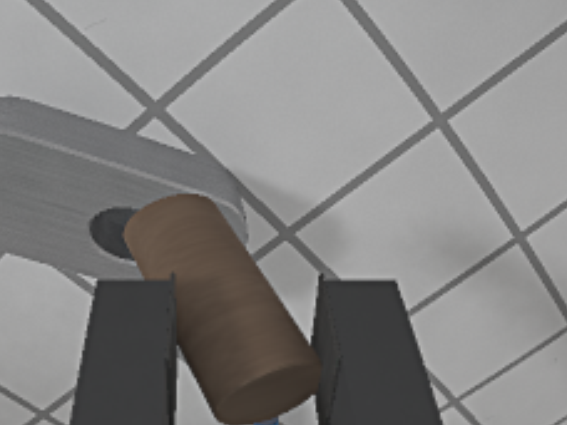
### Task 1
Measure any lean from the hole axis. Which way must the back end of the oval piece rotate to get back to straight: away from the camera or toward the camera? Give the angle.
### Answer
Toward the camera, 6°

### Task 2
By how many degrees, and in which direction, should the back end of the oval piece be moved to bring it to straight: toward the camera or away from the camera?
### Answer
6°, toward the camera

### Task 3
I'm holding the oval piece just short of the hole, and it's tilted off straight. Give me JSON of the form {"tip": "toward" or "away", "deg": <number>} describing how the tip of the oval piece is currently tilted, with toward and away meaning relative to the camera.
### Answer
{"tip": "toward", "deg": 6}

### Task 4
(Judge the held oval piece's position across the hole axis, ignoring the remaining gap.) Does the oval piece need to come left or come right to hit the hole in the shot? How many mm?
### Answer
Left, 8.7 mm

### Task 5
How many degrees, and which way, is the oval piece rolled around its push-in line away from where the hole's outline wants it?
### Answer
24° counterclockwise.

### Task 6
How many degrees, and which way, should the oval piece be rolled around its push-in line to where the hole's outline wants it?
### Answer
24° clockwise.

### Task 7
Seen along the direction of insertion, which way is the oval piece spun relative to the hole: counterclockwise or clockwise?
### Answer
It's spun counterclockwise.

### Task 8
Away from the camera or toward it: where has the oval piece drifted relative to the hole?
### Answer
Toward it

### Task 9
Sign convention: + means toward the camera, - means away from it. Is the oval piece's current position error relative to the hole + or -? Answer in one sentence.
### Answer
The error is +.

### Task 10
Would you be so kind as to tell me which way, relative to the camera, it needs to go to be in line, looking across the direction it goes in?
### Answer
Away from the camera

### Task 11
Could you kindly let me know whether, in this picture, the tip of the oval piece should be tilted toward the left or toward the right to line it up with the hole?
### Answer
The tip should be tilted toward the right.
